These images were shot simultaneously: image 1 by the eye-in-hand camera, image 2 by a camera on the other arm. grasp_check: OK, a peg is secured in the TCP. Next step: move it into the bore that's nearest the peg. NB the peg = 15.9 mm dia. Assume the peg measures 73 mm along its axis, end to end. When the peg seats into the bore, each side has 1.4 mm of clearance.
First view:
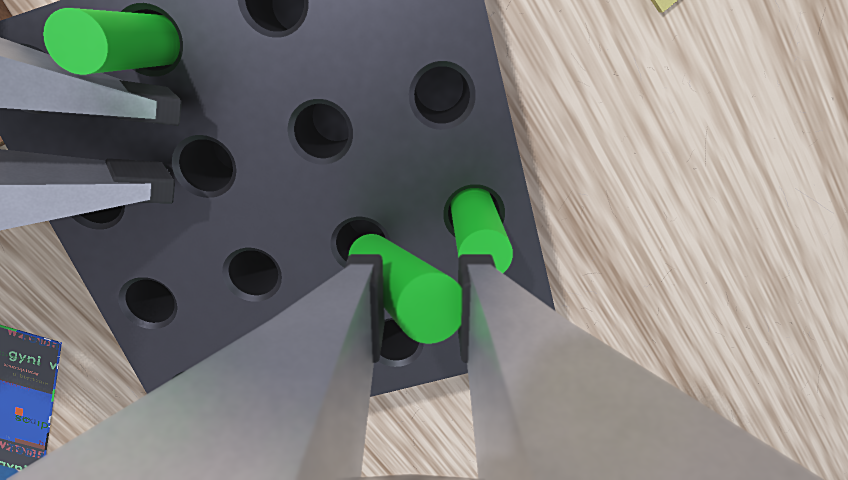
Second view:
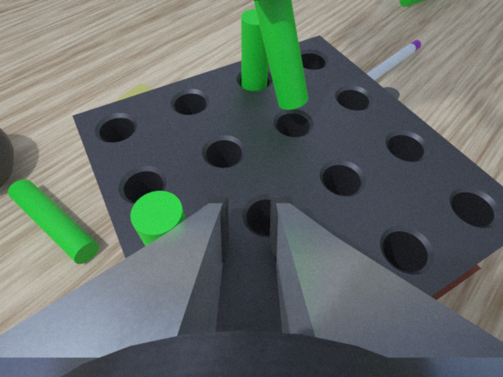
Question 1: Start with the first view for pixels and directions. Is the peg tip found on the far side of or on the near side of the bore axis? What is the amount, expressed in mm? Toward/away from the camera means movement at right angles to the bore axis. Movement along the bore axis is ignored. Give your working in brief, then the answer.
The first view: leading end at (371, 256), bore at (360, 245)
The second view: leading end at (293, 101), bore at (293, 122)
Let g be the gap along the axis, d the offset away from the first view's camera, and s the offset to the right in the first view
s ≈ 4.7 mm
In the first view it looks 2.7 mm out along the axis: 0.38 g + 0.92 d - 0.03 s = 2.7
In the second view it looks 10.9 mm out along the axis: 0.73 g + 0.1 d + 0.68 s = 10.9
Solving: g = 10.7 mm, d = -1.3 mm
So: 1.3 mm to the near side
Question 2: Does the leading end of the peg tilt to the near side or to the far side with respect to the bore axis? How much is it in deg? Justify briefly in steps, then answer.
Leading end at (371, 256)
50 mm back along its center line: (406, 286)
If it were straight, that would be at (353, 329)
The difference has a component of 49.2 px to the near side
At about 3.41 px/mm, that's 49.2 / 3.41 = 14.4 mm
Its rear end leans asin(14.4 / 50) = 17° that way, so its leading end points to the far side
So: 17° to the far side
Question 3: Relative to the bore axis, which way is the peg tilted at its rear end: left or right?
right
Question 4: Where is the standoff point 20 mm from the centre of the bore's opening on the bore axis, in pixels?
(354, 267)
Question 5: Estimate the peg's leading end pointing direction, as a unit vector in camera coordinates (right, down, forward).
[-0.28, -0.13, 0.95]
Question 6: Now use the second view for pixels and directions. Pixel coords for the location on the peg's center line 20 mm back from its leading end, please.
(285, 65)
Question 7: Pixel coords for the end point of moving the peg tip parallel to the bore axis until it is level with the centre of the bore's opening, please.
(290, 116)
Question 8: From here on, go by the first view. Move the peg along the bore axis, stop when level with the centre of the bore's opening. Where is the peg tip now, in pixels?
(373, 245)
